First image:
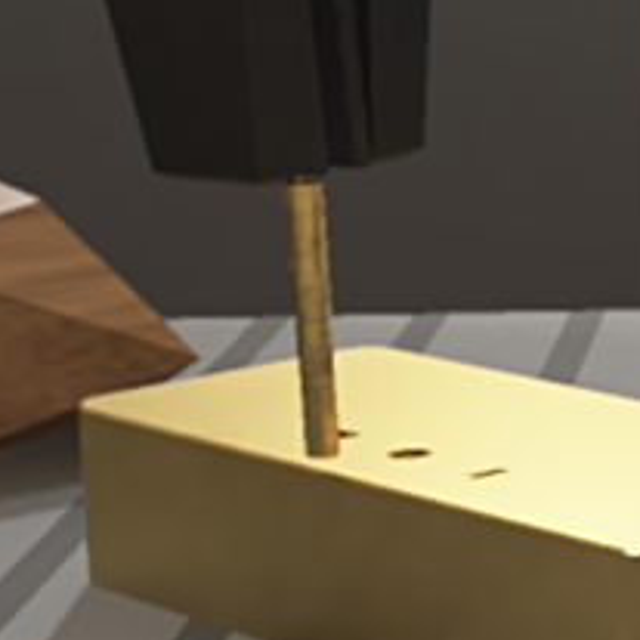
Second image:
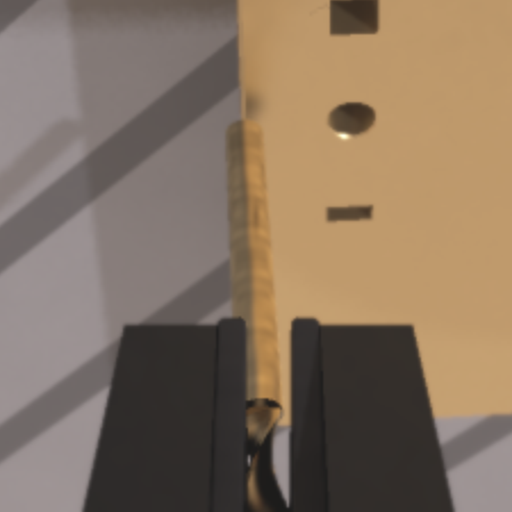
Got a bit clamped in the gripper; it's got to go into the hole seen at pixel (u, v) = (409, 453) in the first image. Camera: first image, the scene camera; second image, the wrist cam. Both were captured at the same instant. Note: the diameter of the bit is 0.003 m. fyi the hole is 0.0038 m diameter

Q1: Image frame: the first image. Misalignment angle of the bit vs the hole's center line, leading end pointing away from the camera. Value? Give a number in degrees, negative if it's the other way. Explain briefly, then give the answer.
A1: Leading end at (323, 457)
20 mm back along its center line: (306, 226)
If it were straight, that would be at (311, 227)
The difference has a component of 1.7 px away from the camera
At about 1.86 px/mm, that's 1.7 / 1.86 = 0.9 mm
Its back end leans asin(0.9 / 20) = 3° that way, so its leading end points toward the camera
Answer: -3
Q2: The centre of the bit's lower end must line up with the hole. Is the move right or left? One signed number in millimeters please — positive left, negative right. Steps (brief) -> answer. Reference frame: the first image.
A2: Leading end at (323, 457), hole at (409, 453)
Gap along the axis ≈ 1.2 mm
Pushed straight in, it lands at (323, 470)
Its miss has a component of 86.2 px left
Scale that way ≈ 11.66 px/mm
Offset = 86.2 / 11.66 = 7.4 mm
Answer: -7.4
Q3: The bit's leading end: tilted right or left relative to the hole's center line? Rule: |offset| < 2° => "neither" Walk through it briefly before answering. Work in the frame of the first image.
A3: Leading end at (323, 457)
20 mm back along its center line: (306, 226)
If it were straight, that would be at (311, 227)
The difference has a component of 5.3 px left
At about 11.94 px/mm, that's 5.3 / 11.94 = 0.4 mm
Its back end leans asin(0.4 / 20) = 1° that way, so its leading end points right
Answer: neither
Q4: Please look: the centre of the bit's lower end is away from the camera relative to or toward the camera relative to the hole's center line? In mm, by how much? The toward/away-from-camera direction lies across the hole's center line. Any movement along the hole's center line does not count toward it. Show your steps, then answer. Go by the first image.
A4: The first image: leading end at (323, 457), hole at (409, 453)
The second image: leading end at (244, 131), hole at (351, 120)
Let g be the gap along the axis, d the offset away from the first image's camera, and s the offset to the right in the first image
s ≈ -7.4 mm
In the first image it looks 0.1 mm out along the axis: 0.97 g + 0.23 d = 0.1
In the second image it looks -0.2 mm out along the axis: 0.75 g - 0.5 d + 0.44 s = -0.2
Solving: g = 1.1 mm, d = -4.4 mm
Answer: toward, 4.4 mm
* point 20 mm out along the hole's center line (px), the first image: (399, 229)
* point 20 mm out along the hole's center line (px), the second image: (382, 353)
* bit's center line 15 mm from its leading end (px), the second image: (253, 295)
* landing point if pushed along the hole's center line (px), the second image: (243, 119)
